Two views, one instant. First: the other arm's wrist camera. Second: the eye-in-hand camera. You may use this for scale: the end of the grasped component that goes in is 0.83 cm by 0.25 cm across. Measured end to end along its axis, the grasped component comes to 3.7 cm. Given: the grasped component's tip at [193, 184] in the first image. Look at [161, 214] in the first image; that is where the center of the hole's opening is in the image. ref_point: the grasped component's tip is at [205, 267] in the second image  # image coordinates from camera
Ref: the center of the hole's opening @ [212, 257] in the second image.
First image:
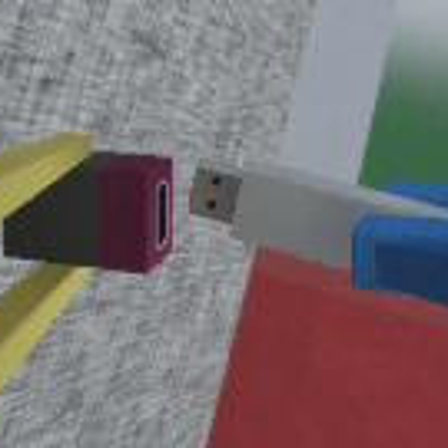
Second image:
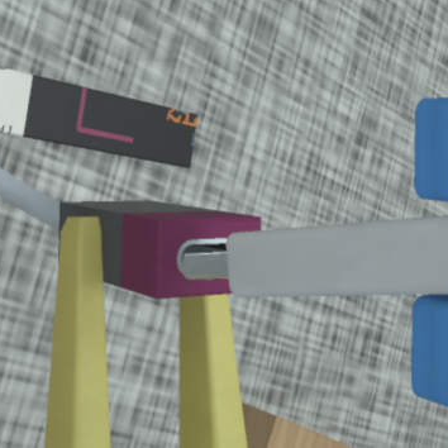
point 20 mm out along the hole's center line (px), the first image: [291, 227]
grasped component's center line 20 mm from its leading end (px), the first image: [327, 220]
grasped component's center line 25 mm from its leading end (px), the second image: [429, 256]
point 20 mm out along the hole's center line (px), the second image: [343, 286]
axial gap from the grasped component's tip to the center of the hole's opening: 5.1 mm
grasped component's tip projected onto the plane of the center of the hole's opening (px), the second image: [177, 260]
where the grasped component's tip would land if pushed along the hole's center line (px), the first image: [161, 181]
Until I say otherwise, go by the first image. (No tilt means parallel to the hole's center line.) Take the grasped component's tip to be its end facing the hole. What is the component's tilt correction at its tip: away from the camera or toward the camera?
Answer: The tip needs 14° away from the camera.
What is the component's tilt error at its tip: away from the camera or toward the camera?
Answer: The tip is off by 14° toward the camera.
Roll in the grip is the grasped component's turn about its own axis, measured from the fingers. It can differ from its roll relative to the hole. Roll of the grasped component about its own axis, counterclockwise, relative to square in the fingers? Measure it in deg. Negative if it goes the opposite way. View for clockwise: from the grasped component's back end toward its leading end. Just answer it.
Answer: -3
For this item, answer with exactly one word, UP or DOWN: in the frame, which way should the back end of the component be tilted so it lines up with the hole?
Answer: UP
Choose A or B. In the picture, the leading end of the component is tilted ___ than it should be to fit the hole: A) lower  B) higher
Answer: B
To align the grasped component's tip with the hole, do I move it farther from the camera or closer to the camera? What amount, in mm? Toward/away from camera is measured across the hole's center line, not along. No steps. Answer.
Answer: farther, 1.7 mm
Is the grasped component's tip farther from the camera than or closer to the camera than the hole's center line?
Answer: closer
